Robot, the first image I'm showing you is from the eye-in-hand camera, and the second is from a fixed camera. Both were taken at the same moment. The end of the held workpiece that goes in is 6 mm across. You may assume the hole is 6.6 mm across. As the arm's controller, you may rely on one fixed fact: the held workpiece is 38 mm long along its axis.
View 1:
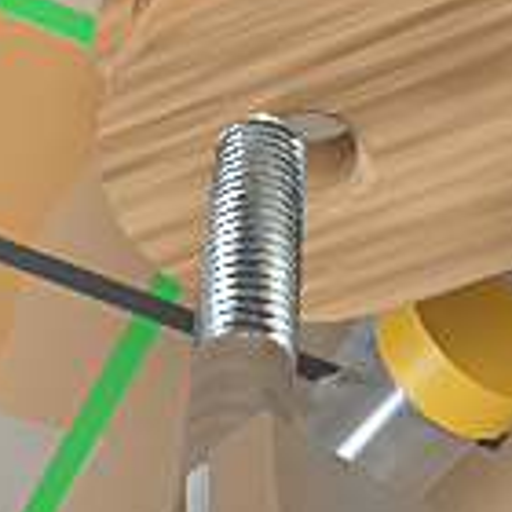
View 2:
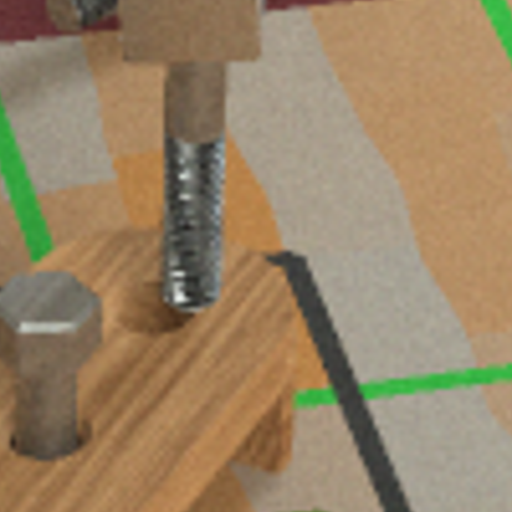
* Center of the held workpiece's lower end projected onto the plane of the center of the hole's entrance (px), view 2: [190, 309]
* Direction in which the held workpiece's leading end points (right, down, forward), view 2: [0.03, 0.69, 0.73]
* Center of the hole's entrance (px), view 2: [150, 308]
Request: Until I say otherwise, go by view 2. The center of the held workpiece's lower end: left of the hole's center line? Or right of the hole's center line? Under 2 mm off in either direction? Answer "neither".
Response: Right
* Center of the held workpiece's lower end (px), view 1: [261, 148]
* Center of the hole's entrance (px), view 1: [308, 163]
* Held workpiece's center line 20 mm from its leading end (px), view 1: [242, 383]
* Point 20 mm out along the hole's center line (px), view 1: [297, 398]
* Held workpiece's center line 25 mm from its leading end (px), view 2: [196, 71]
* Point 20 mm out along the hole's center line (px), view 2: [153, 130]
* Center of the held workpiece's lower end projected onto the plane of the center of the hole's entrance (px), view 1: [262, 132]
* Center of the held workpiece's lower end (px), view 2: [190, 295]
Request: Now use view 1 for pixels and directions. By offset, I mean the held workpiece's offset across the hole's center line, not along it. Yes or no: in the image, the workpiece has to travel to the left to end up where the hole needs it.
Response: No
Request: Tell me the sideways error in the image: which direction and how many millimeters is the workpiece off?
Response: Left, 3.2 mm
